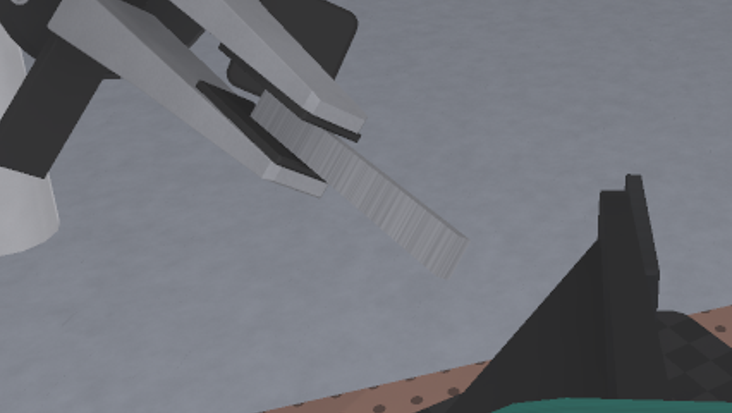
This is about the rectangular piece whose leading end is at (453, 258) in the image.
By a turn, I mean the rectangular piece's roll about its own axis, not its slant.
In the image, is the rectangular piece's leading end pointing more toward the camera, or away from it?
toward
